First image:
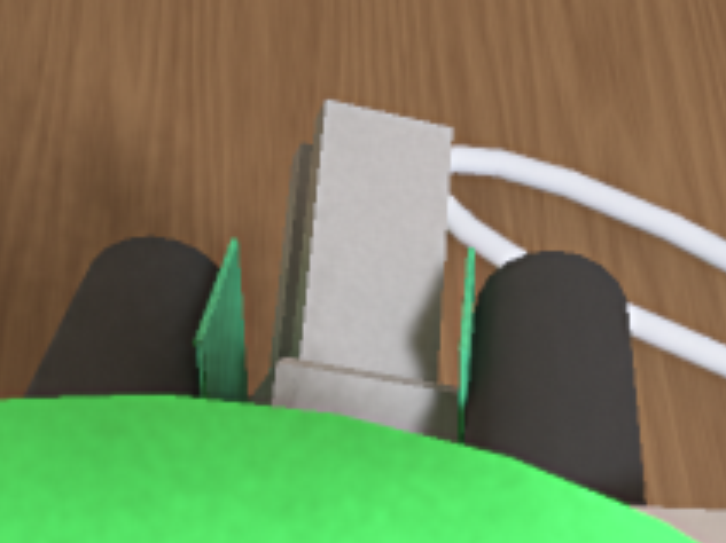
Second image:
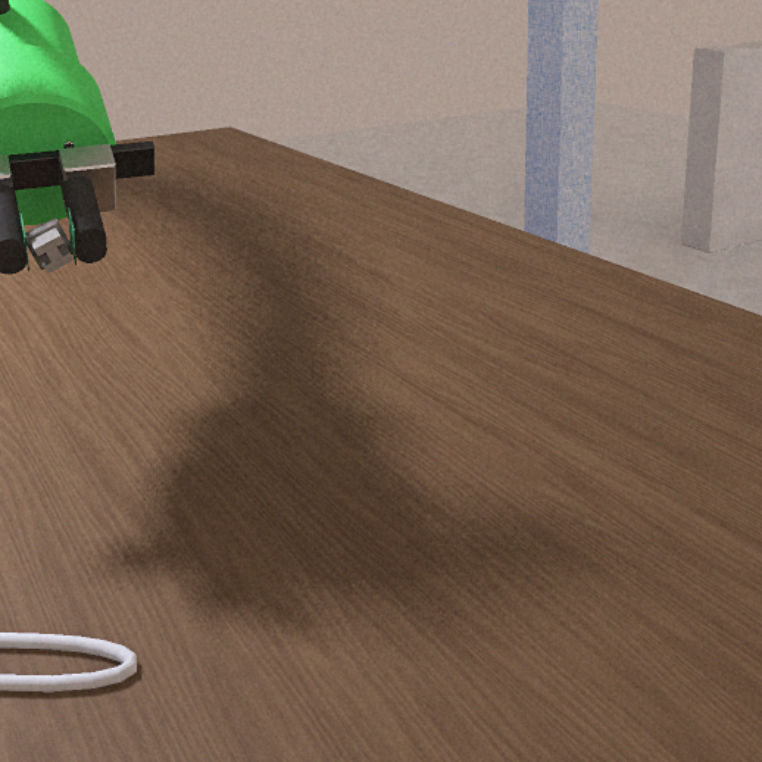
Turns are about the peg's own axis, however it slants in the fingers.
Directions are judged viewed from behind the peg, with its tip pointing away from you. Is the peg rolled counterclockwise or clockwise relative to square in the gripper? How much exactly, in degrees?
Clockwise, 21.1°
